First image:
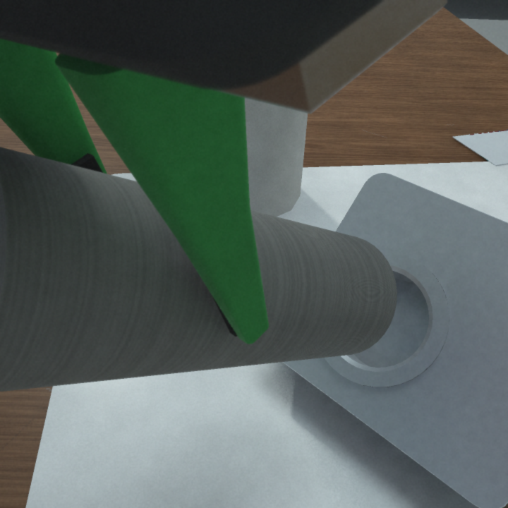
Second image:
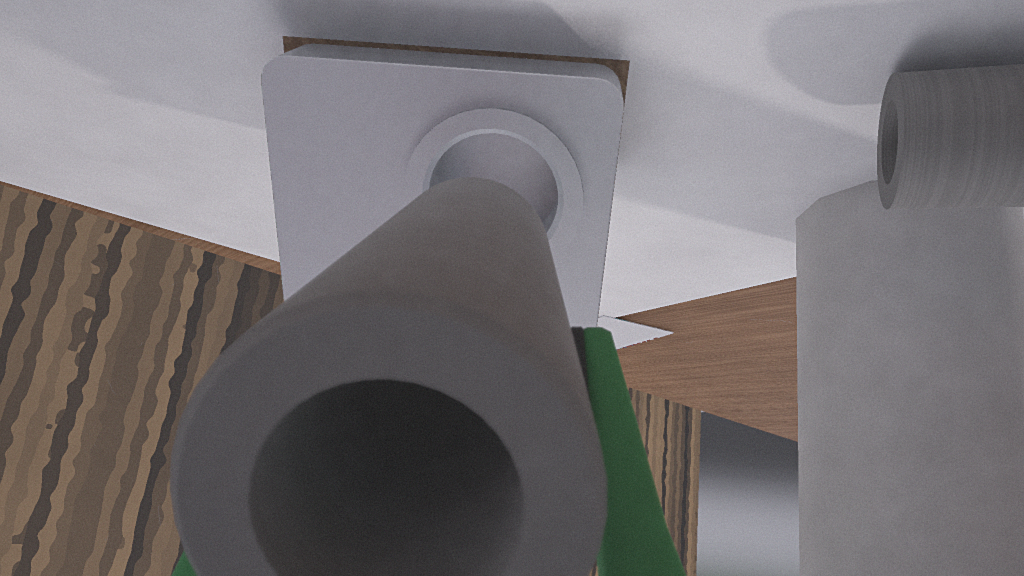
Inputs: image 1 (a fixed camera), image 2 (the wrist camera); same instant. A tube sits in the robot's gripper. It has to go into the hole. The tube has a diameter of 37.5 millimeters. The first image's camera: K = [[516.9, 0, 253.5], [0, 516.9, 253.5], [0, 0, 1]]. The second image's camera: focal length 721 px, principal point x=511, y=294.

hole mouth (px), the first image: x=376, y=316
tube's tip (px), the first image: x=340, y=294
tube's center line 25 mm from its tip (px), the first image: x=294, y=291
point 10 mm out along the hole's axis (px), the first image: x=368, y=311
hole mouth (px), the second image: x=492, y=199
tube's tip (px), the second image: x=471, y=256
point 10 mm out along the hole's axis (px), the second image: x=487, y=211
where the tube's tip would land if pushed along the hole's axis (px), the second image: x=492, y=199
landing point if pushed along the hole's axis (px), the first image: x=376, y=316
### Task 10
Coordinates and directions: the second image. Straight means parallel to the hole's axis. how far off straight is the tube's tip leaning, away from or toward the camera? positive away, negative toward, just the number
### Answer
+14.4°
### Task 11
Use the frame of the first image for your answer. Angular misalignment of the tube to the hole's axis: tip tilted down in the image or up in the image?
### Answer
up
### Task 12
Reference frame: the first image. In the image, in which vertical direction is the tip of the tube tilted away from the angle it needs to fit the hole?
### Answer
Up
